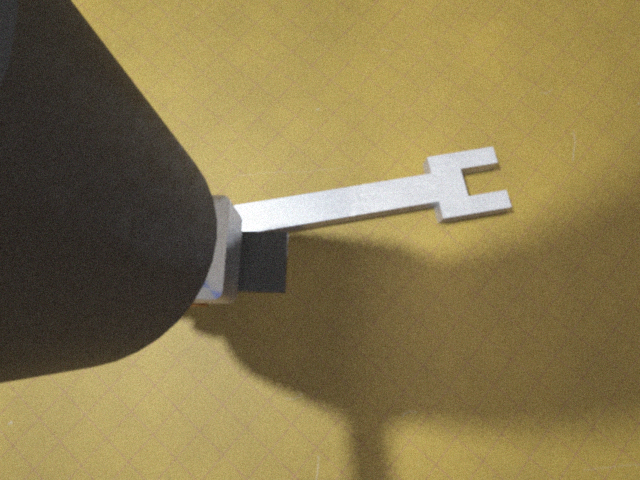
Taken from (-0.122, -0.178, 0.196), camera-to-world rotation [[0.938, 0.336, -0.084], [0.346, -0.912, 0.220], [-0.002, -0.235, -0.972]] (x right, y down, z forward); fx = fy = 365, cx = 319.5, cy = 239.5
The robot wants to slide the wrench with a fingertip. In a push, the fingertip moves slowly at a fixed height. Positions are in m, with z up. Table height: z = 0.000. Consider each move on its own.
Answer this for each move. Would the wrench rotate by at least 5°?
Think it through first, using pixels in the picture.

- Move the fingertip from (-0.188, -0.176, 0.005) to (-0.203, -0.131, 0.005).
Center of mass: (341, 205)
Path: (204, 281) to (212, 196)
Looking along the push, its line passes 0.072 m left of the center of mass.
Pushing on the left turns it clockwise.
Answer: Yes.

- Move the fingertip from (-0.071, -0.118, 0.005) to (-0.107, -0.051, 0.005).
Center of mass: (341, 205)
Path: (449, 254) to (419, 127)
Looking along the push, its line passes 0.052 m right of the center of mass.
Pushing on the right turns it counterclockwise.
Answer: Yes.

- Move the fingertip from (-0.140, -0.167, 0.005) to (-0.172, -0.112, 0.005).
Center of mass: (341, 205)
Path: (295, 296) to (277, 183)
Looking along the push, its line passes 0.033 m left of the center of mass.
Pushing on the left turns it clockwise.
Answer: Yes.

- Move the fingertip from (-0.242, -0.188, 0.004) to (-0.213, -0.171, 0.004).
Center of mass: (341, 205)
Path: (102, 266) to (164, 256)
Looking along the push, its line passes 0.012 m right of the center of mass.
The fingertip meets that side 63° from head-on, so it slides along it, and the force ends up near the center of mass.
Answer: No.

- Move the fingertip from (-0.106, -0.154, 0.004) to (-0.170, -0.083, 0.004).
Center of mass: (341, 205)
Path: (364, 294) to (299, 140)
Looking along the push, its line passes 0.008 m left of the center of mass.
Pushing on the left turns it clockwise.
Answer: Yes.

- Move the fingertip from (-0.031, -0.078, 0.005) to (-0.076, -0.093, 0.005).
Center of mass: (341, 205)
Path: (539, 211) to (451, 208)
The line of the push goes through the center of mass.
That leaves almost no lever to turn it.
Answer: No.
